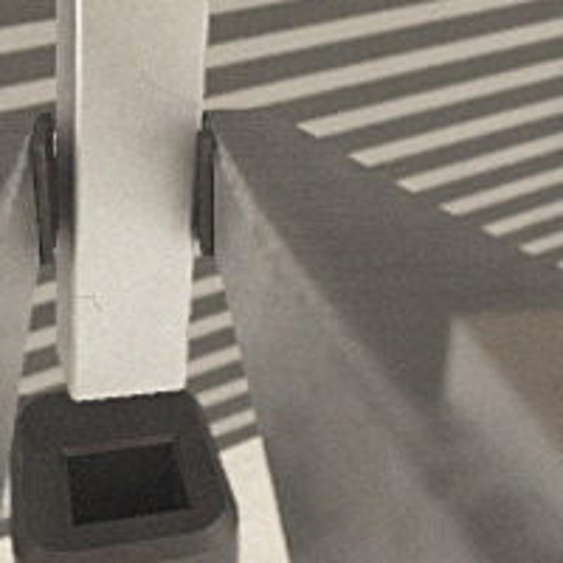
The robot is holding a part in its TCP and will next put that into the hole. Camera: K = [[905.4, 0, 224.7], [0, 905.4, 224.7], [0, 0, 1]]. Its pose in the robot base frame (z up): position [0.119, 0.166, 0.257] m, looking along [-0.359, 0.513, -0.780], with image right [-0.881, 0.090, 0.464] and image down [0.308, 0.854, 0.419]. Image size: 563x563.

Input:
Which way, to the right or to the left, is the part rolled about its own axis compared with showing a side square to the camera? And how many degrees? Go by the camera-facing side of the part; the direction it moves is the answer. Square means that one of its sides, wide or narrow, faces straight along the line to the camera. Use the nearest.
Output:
right, 13 degrees
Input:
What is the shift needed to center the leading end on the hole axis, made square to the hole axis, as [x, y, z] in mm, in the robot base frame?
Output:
[1.1, -0.5, 3.6]
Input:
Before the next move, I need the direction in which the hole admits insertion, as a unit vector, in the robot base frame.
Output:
[0.15, 0.98, 0.10]
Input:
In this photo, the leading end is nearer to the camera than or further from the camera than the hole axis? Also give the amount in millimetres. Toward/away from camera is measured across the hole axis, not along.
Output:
further, 4 mm
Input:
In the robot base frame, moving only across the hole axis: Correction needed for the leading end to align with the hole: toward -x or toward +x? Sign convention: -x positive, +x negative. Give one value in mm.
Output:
-1
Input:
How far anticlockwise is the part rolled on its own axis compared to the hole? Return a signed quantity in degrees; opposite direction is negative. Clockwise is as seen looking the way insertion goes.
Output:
5
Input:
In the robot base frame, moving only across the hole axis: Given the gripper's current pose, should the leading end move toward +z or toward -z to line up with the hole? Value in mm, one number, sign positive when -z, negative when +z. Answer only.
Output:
-4
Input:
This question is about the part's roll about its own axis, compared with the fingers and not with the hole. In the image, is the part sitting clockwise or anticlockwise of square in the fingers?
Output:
anticlockwise
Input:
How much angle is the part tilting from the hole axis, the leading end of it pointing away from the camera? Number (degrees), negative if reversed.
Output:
1
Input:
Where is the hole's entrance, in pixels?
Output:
[125, 476]
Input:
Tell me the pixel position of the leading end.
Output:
[118, 364]
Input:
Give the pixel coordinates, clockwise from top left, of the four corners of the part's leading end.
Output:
[54, 342], [158, 332], [186, 388], [71, 401]
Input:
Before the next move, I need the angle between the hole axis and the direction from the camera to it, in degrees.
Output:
53 degrees
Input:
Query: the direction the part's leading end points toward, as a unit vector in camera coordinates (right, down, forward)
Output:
[-0.07, 0.92, 0.38]
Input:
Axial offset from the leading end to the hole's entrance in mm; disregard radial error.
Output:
16 mm
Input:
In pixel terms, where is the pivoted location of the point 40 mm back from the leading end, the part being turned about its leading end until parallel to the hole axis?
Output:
[102, 71]
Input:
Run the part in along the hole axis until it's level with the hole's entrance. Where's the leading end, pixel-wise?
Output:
[123, 460]
